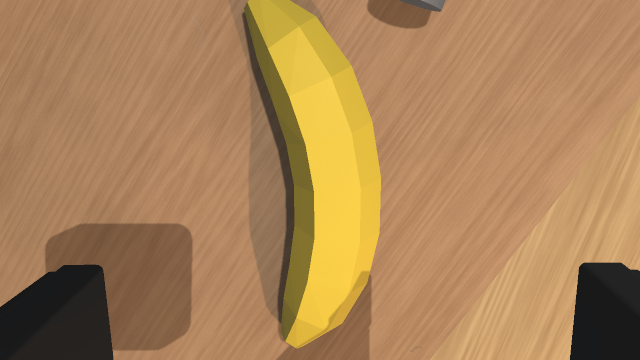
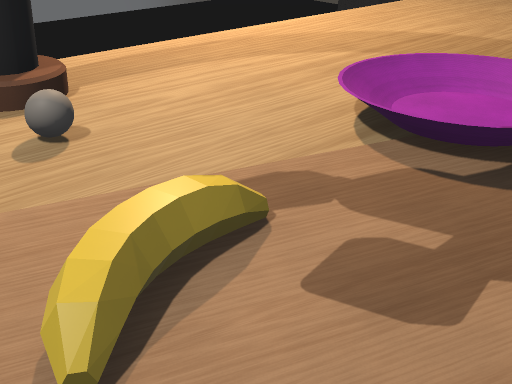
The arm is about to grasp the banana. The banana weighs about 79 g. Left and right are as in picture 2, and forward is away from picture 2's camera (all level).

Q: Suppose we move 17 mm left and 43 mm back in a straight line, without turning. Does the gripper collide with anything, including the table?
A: No.
